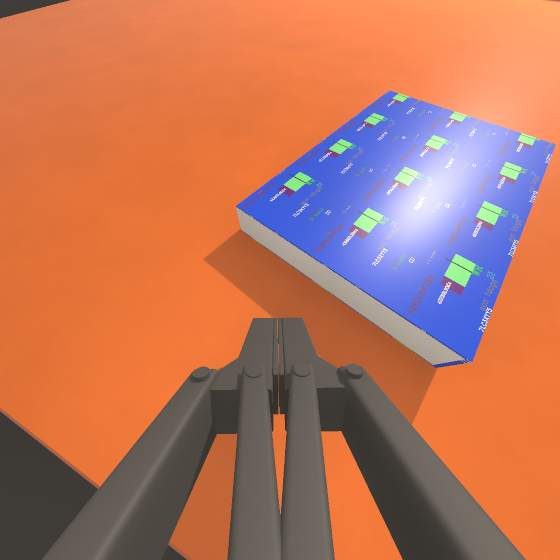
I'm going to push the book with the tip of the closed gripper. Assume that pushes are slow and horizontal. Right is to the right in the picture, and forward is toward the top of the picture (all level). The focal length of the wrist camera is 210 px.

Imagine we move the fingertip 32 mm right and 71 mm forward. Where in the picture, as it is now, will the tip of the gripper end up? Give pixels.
(328, 220)

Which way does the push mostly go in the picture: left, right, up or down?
up

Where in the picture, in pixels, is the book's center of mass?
(405, 185)

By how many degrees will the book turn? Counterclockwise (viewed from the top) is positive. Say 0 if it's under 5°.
-8

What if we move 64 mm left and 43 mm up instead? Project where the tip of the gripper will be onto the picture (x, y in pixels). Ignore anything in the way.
(59, 296)

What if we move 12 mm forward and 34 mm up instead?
(277, 276)

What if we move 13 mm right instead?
(305, 333)
